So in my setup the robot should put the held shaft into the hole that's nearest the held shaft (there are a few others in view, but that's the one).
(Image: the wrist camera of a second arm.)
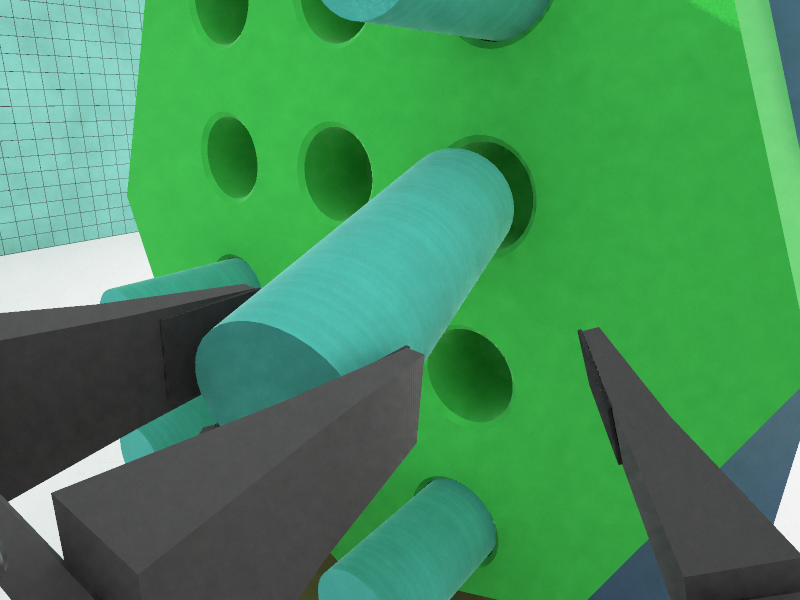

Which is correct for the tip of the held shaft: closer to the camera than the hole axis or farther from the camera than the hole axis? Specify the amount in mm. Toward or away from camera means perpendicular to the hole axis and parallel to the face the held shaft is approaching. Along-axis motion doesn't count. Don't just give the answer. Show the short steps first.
Tip at (457, 205), hole at (478, 199)
Gap along the axis ≈ 10.4 mm
Pushed straight in, it lands at (479, 199)
Its miss has a component of 0.3 px closer to the camera
Scale that way ≈ 3.44 px/mm
Offset = 0.3 / 3.44 = 0.1 mm
Answer: 0.1 mm closer

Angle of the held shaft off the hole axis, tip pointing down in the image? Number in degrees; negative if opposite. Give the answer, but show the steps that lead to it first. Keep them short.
Tip at (457, 205)
50 mm back along its center line: (363, 310)
If it were straight, that would be at (302, 244)
The difference has a component of 77.0 px down in the image
At about 5.75 px/mm, that's 77.0 / 5.75 = 13.4 mm
Its back end leans asin(13.4 / 50) = 16° that way, so its tip points up in the image
Answer: -16

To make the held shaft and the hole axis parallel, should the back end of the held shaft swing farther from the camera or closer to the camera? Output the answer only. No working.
Farther

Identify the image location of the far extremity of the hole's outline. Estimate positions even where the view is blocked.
(434, 210)

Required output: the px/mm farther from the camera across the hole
3.4

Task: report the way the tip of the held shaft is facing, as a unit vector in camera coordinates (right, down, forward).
[0.40, -0.49, 0.78]

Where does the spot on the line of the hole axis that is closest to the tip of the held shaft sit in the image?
(456, 205)
